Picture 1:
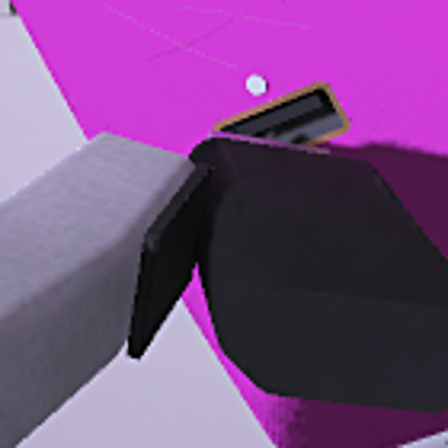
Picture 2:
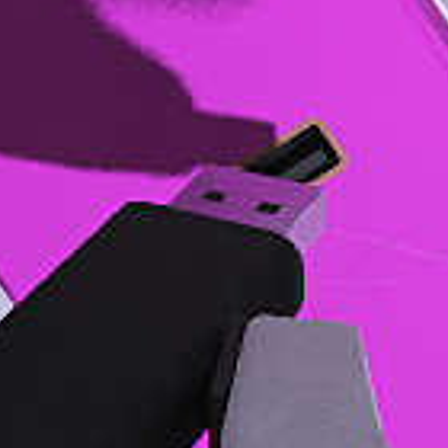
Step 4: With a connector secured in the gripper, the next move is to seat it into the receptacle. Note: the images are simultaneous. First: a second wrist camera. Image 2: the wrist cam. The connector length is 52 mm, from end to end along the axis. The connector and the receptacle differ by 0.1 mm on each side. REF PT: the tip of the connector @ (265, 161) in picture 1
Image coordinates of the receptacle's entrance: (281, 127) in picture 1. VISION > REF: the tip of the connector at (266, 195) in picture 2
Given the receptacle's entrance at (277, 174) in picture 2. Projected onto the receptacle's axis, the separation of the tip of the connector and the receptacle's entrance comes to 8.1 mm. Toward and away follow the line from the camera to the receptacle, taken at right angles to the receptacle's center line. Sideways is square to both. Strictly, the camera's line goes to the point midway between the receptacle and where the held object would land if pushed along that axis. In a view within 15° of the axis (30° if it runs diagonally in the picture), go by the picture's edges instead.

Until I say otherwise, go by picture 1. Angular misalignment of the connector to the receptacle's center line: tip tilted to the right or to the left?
Left
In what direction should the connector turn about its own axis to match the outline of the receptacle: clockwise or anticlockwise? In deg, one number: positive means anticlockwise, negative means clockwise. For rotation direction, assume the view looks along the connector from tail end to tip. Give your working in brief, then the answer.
Across its tip, its midline runs from (204, 151) to (326, 171)
Matched to the receptacle, that would run from (211, 190) to (320, 132)
So it's rolled about 38° clockwise
Answer: 38
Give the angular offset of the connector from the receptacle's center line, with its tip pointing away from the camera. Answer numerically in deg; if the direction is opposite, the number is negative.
18
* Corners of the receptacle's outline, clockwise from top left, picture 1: (218, 128), (323, 86), (345, 126), (240, 167)
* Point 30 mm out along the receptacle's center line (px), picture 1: (214, 268)
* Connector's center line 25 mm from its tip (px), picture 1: (303, 236)
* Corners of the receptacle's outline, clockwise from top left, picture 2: (213, 187), (315, 122), (343, 161), (240, 226)
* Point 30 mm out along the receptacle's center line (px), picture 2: (233, 267)
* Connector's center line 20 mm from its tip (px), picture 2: (169, 302)
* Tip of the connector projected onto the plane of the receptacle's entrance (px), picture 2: (277, 174)
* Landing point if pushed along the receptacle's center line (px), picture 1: (281, 128)
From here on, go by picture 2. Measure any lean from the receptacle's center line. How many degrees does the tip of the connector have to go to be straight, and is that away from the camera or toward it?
19°, away from the camera
